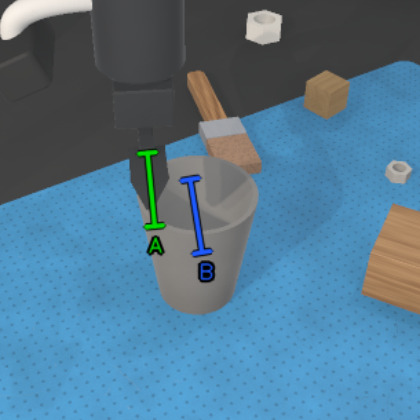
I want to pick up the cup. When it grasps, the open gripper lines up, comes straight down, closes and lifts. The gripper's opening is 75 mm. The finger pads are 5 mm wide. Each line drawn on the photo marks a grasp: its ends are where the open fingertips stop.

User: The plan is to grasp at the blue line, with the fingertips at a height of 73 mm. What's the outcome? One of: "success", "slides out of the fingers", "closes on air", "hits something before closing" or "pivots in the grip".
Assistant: hits something before closing
